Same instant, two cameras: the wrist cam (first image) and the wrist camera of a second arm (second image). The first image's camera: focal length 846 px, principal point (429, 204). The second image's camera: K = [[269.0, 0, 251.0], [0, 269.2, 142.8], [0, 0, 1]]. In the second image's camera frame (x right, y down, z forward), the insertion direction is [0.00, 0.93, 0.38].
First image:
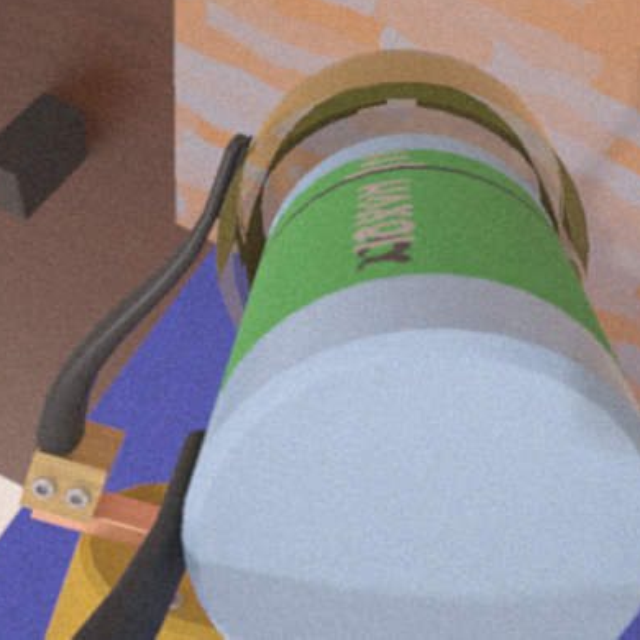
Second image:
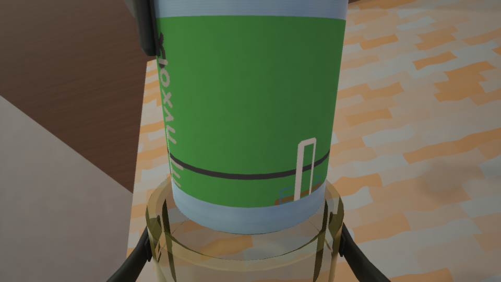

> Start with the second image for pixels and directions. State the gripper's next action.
It's lined up and straight, so slide it straight in.
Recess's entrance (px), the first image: (404, 265)
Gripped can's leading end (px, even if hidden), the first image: (411, 269)
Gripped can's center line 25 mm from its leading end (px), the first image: (416, 333)
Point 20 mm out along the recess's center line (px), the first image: (405, 313)
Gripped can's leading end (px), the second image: (248, 188)
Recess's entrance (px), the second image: (245, 193)
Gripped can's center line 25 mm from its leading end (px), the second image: (249, 128)
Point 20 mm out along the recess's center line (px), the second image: (244, 147)
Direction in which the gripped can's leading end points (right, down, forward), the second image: [-0.01, 0.93, 0.37]
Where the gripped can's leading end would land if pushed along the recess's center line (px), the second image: (248, 192)
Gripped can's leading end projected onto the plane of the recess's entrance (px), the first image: (411, 265)
